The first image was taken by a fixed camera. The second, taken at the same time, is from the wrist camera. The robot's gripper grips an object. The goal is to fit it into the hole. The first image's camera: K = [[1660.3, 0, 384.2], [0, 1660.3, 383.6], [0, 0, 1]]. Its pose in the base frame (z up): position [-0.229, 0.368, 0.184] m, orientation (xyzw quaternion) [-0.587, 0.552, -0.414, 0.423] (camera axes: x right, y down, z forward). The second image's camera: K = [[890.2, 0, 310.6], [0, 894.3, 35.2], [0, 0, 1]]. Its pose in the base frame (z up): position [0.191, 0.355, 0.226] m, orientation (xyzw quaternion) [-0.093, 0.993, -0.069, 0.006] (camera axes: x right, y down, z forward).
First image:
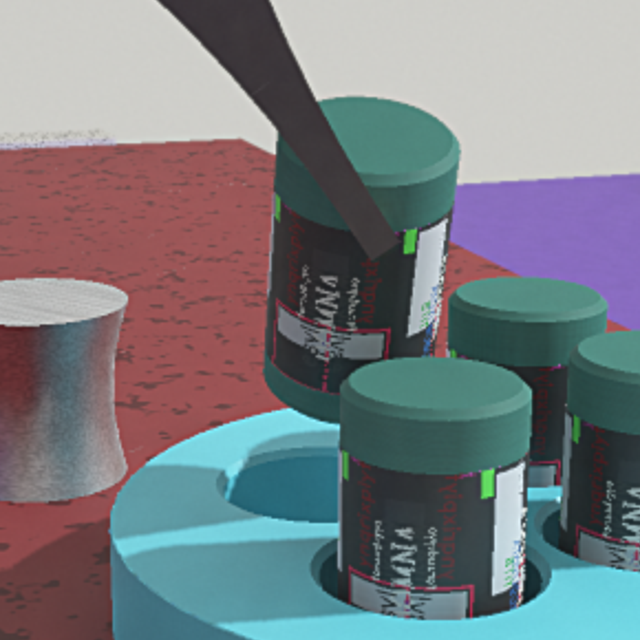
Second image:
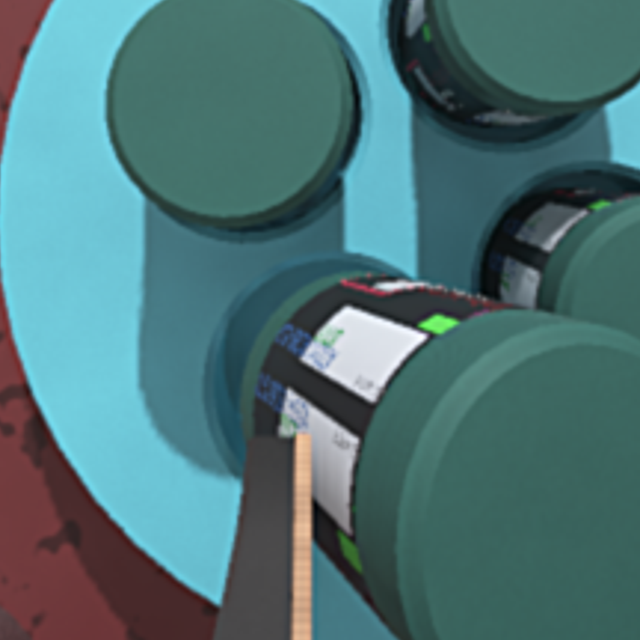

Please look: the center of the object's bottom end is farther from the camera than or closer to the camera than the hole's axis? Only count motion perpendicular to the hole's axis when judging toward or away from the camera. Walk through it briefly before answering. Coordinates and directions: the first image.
The first image: leading end at (346, 380), hole at (322, 482)
The second image: leading end at (352, 392), hole at (334, 385)
Let g be the gap along the axis, d the offset away from the first image's camera, and s the offset to the right in the first image
s ≈ 5.9 mm
In the first image it looks 26.2 mm out along the axis: 0.93 g + 0.36 d = 26.2
In the second image it looks 3.2 mm across the axis (right is positive): -0.98 d + 0.22 s = 3.2
Solving: g = 28.9 mm, d = -1.9 mm
=> closer

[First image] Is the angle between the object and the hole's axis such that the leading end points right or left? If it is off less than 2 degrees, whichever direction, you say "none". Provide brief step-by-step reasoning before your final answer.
Leading end at (346, 380)
50 mm back along its center line: (362, 209)
If it were straight, that would be at (349, 186)
The difference has a component of 13.2 px right
At about 4.13 px/mm, that's 13.2 / 4.13 = 3.2 mm
Its back end leans asin(3.2 / 50) = 4° that way, so its leading end points left
=> left

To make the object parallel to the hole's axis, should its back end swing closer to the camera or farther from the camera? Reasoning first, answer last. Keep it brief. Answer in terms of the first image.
If it were straight, the object would be seen about 73° from end-on
It's seen about 55° from end-on
Its back end leans 73 - 55 = 18° closer to the camera, so its leading end points farther from the camera
=> farther

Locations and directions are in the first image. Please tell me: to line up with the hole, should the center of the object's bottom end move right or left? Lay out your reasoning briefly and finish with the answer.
Leading end at (346, 380), hole at (322, 482)
Gap along the axis ≈ 28.8 mm
Pushed straight in, it lands at (345, 485)
Its miss has a component of 22.6 px right
Scale that way ≈ 3.83 px/mm
Offset = 22.6 / 3.83 = 5.9 mm
=> left
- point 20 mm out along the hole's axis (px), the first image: (323, 410)
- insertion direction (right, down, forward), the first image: [-0.02, 0.95, 0.30]
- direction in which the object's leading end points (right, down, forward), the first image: [-0.09, 0.81, 0.58]
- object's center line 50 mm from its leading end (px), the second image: (492, 476)
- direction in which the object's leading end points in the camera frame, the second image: [-0.32, 0.16, 0.94]
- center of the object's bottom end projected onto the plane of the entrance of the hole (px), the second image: (346, 357)

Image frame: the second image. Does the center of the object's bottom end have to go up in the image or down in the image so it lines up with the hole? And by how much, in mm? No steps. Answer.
down, 5.6 mm

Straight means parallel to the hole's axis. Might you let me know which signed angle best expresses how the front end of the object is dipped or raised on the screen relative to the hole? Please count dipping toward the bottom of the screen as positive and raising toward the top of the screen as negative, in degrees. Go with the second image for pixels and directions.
+2°

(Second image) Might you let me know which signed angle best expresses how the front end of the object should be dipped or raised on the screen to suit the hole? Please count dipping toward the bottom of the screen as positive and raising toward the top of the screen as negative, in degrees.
-2°

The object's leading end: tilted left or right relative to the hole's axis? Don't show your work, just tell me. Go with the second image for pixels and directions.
left
